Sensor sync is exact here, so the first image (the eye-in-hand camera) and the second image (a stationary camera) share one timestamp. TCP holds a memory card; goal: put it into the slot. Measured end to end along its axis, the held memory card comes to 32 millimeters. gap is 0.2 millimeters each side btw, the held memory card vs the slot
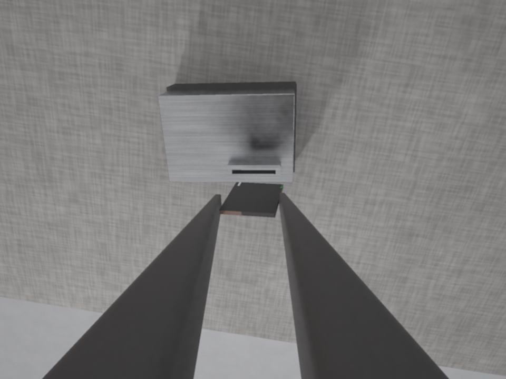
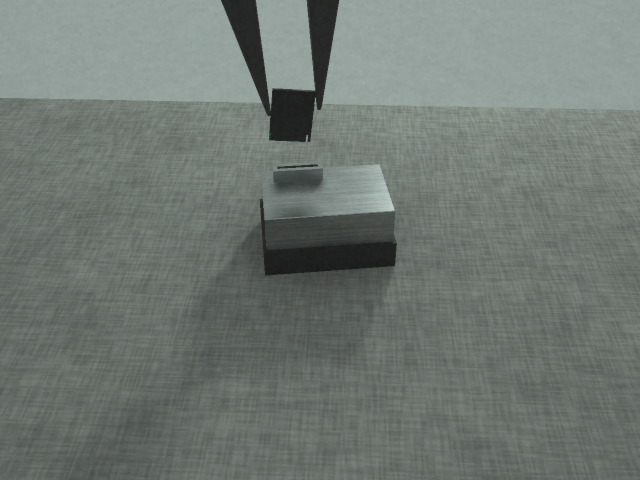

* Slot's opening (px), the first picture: (253, 171)
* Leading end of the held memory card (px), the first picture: (259, 184)
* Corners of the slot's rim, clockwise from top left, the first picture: (231, 169), (275, 169), (275, 174), (232, 173)
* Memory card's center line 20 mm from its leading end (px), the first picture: (252, 201)
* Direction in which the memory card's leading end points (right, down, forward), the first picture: [0.19, -0.40, 0.90]
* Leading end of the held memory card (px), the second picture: (289, 140)
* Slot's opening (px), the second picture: (297, 166)
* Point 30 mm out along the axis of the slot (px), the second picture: (296, 121)
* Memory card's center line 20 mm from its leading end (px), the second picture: (292, 109)
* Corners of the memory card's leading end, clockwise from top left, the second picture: (268, 138), (309, 140), (310, 142), (268, 140)
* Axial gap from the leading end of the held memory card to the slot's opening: 17.8 mm
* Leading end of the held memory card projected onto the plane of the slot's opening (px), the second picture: (290, 166)
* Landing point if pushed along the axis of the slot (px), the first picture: (261, 172)
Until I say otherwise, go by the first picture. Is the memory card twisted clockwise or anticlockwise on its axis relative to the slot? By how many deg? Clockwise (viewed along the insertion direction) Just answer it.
0°
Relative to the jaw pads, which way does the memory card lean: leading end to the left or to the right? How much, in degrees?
11° right
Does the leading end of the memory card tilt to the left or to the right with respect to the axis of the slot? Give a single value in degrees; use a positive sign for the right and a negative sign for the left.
6
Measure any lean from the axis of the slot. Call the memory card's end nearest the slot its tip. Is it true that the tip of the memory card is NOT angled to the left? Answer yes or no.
yes
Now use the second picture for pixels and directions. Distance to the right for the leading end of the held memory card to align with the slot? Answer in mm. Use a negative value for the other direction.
4.4
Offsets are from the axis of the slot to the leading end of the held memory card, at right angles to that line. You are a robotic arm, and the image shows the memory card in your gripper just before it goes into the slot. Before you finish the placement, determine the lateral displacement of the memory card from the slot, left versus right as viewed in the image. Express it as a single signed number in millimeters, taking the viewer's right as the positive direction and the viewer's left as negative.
-4.4 mm
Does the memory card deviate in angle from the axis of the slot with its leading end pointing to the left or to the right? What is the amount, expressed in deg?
6° left
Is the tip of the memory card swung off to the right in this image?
No.
